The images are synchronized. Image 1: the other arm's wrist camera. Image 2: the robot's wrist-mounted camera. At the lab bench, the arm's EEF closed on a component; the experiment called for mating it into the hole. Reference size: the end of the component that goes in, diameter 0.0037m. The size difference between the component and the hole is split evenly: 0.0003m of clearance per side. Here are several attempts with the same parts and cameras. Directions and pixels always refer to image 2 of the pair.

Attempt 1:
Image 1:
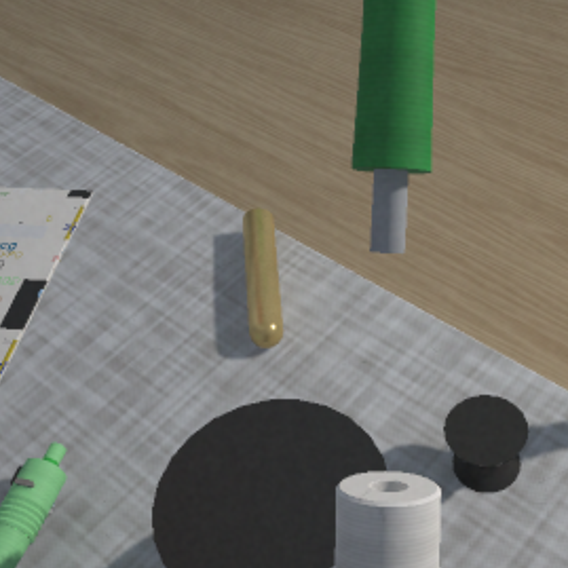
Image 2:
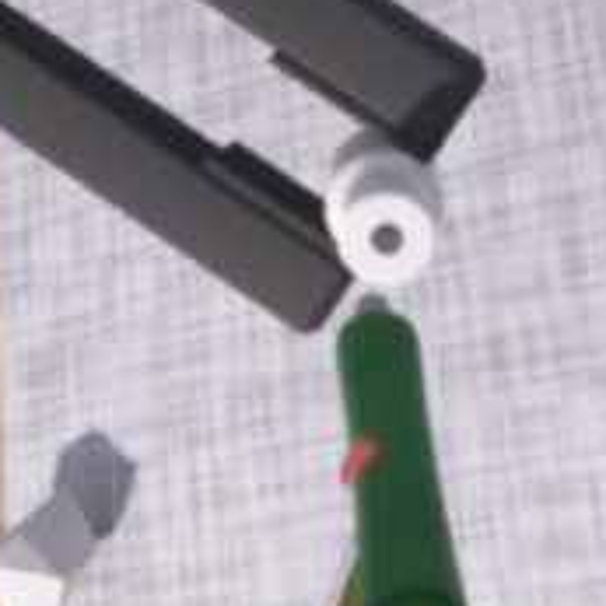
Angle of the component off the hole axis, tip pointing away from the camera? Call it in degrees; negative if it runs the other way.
-4

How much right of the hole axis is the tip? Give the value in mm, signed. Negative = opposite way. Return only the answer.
-2.2

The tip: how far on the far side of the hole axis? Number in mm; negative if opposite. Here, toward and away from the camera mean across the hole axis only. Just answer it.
-2.5

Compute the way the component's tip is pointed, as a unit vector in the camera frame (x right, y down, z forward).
[-0.02, -0.35, 0.94]

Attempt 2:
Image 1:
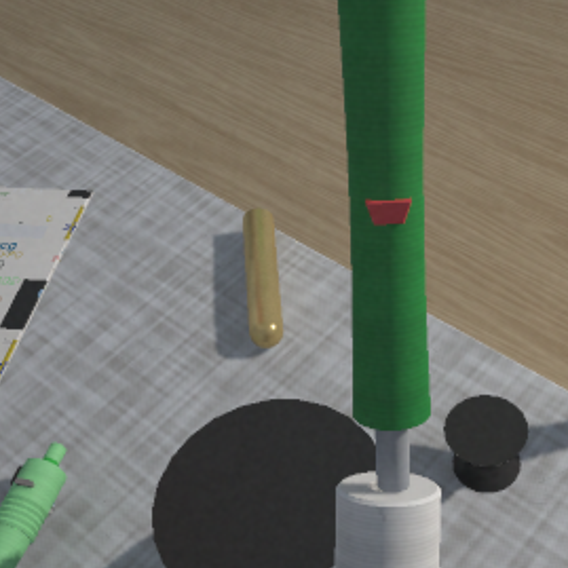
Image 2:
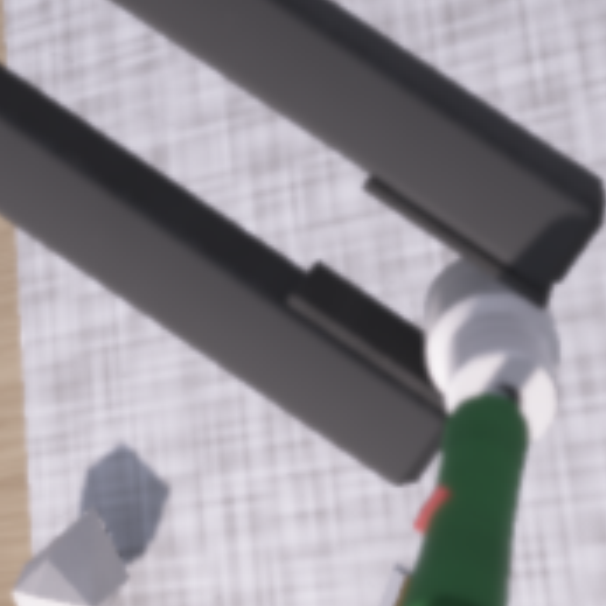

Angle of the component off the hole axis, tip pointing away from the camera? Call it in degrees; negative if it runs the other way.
10

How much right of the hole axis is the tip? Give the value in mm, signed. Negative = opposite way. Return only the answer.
-1.1

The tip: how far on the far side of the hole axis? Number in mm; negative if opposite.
-0.4

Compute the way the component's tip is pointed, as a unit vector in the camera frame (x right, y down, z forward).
[0.17, -0.18, 0.97]

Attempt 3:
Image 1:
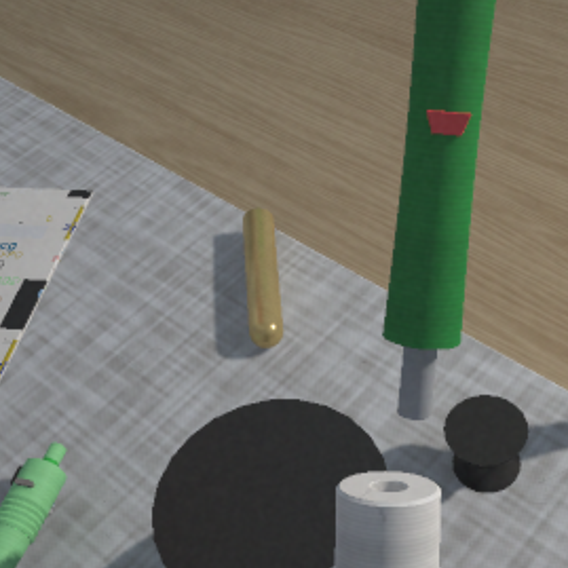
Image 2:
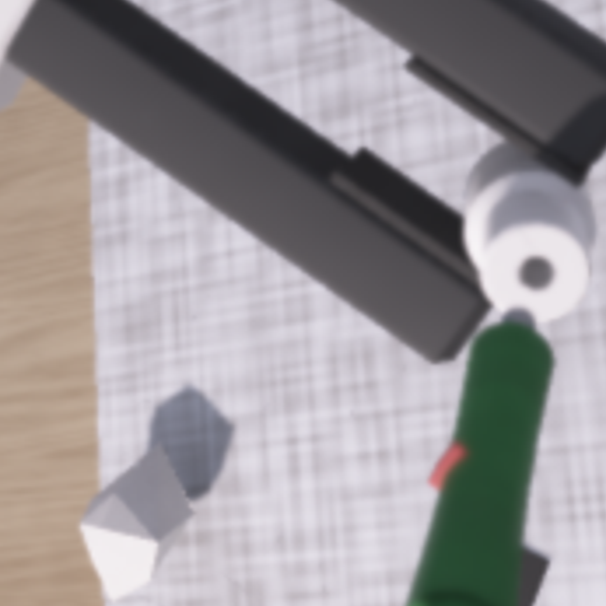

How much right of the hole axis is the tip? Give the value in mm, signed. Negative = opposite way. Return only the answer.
-2.4

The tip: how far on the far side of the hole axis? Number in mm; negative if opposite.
1.3

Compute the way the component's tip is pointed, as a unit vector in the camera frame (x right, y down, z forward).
[0.21, -0.33, 0.92]

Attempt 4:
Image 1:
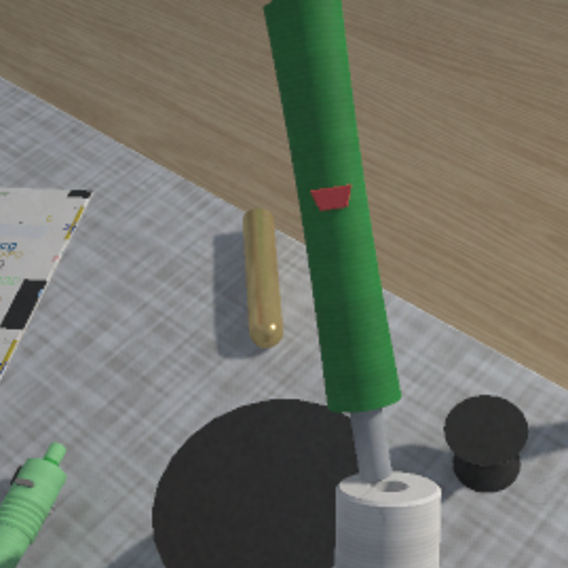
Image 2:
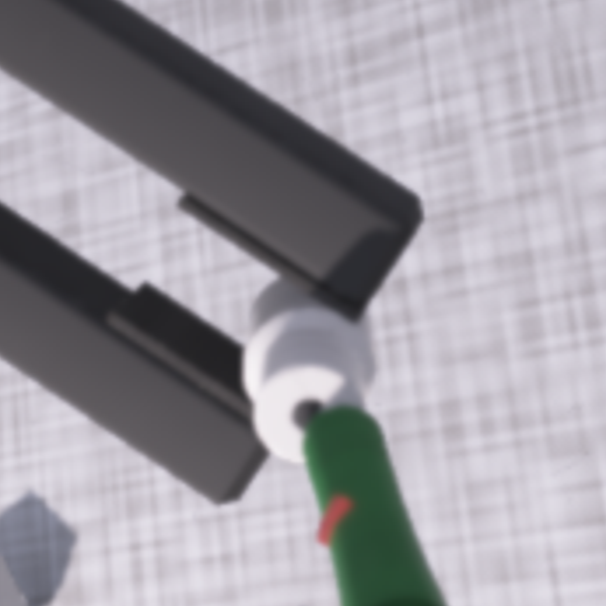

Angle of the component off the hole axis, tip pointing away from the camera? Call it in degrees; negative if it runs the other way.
8

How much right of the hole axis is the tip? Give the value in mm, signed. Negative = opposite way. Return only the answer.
2.6

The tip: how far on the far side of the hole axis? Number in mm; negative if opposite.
0.1

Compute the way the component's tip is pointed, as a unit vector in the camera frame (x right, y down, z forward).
[-0.08, -0.15, 0.99]

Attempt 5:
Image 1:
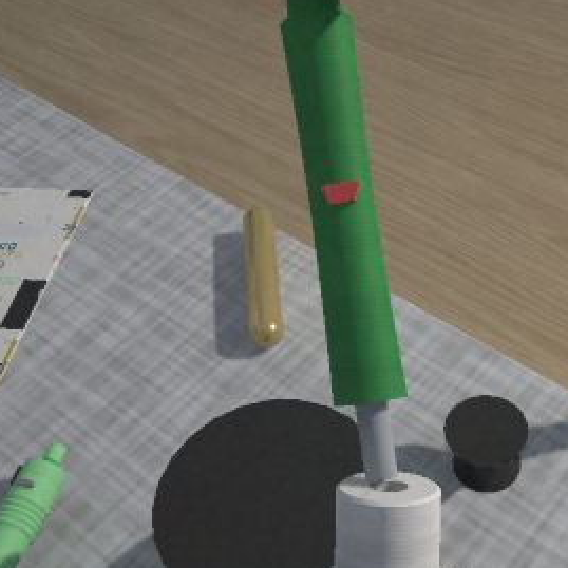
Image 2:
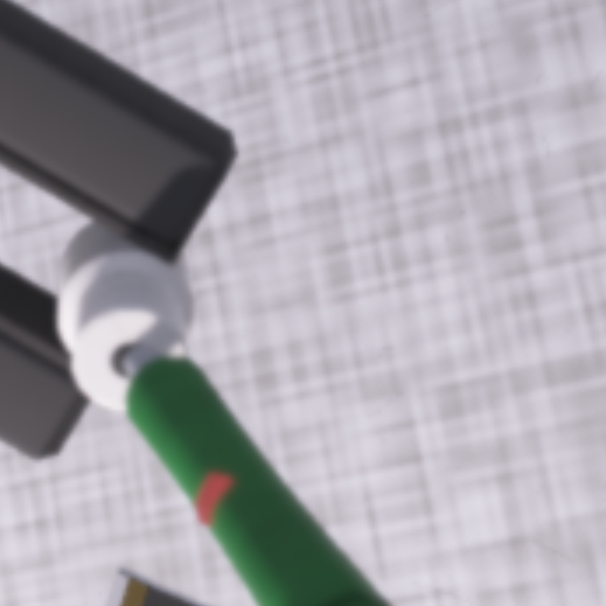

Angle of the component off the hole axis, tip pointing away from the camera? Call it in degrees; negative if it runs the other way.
1

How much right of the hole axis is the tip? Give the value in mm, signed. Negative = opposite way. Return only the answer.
1.1

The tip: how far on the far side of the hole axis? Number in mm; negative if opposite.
-0.1

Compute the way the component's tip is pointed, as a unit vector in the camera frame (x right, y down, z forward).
[-0.37, -0.26, 0.89]
